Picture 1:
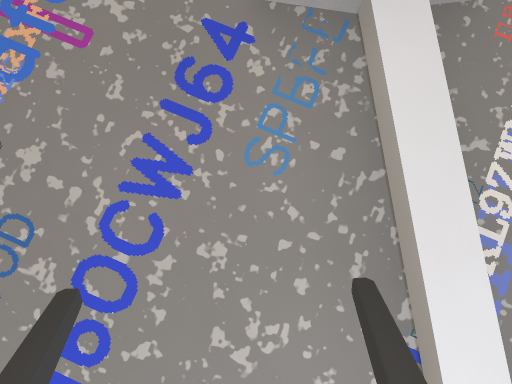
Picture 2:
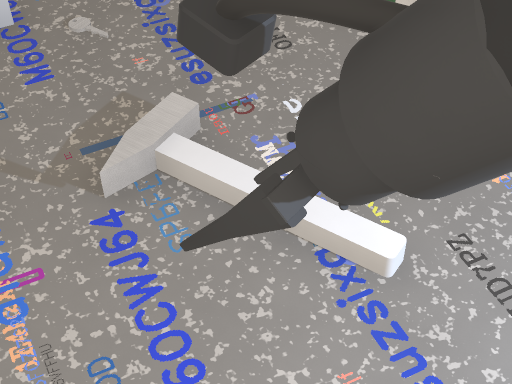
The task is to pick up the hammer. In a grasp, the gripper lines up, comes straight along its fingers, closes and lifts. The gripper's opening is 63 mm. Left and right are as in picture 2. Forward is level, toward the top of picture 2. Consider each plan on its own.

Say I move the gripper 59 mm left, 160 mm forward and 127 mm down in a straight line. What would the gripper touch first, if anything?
The hammer

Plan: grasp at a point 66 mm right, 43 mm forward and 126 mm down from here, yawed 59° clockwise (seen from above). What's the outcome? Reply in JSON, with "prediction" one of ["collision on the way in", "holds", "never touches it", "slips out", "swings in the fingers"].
{"prediction": "collision on the way in"}
